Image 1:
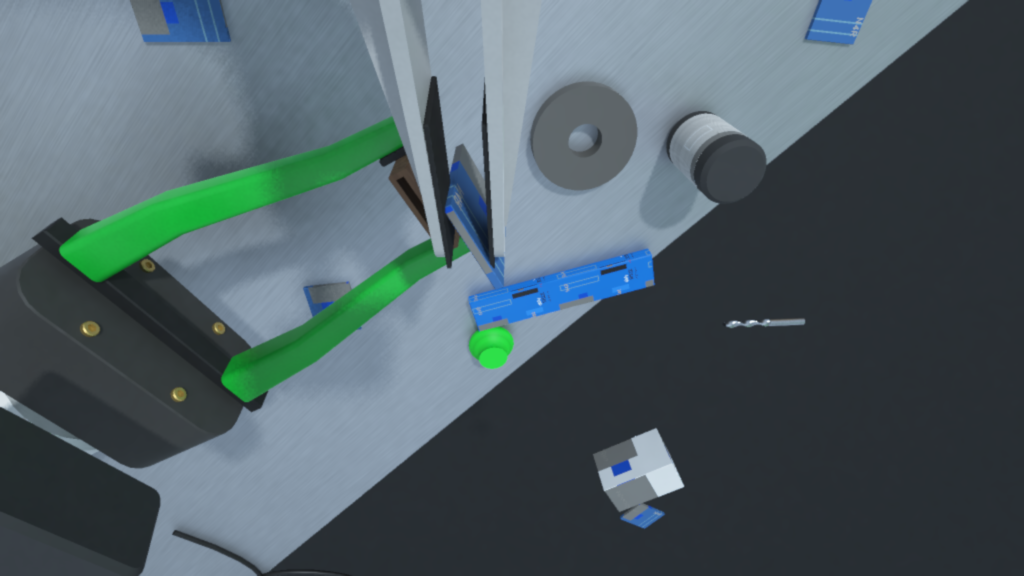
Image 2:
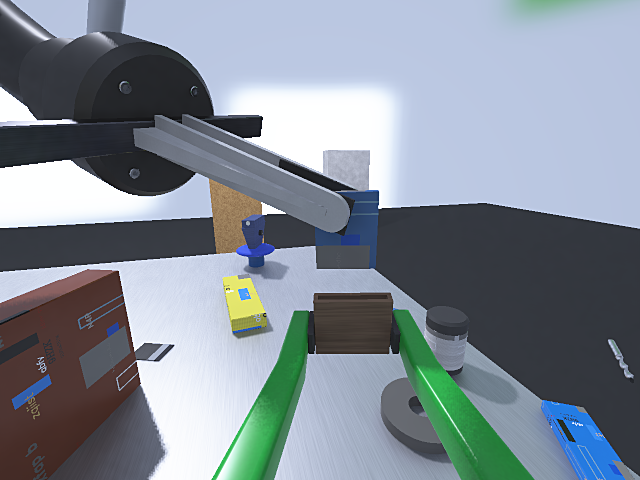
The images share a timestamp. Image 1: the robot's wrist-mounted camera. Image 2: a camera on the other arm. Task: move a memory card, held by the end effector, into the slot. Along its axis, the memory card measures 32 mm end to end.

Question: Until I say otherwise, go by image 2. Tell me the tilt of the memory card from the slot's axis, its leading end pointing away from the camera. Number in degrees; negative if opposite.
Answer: 0
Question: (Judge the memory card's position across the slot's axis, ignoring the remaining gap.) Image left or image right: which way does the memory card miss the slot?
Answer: Image left
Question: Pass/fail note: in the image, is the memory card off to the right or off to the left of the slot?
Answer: Off to the left
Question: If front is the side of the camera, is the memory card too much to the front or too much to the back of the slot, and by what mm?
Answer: Too much to the back, 19 mm.
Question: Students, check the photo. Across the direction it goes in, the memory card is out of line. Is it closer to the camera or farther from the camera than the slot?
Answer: Farther
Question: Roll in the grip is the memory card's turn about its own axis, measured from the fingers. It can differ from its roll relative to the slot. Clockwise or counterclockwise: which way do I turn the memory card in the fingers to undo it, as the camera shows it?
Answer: clockwise
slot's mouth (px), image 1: [424, 213]
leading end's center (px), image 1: [482, 183]
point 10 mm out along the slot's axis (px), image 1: [419, 232]
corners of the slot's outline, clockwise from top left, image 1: [395, 180], [403, 176], [451, 244], [444, 247]
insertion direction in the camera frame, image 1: [0.01, -0.61, 0.79]
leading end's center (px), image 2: [345, 267]
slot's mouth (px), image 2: [352, 297]
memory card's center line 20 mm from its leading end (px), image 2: [346, 221]
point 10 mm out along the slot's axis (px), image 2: [352, 272]
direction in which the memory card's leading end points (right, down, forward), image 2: [0.03, 0.92, 0.39]
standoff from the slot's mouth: 1 mm
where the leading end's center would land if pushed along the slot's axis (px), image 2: [345, 270]
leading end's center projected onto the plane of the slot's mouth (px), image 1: [482, 181]
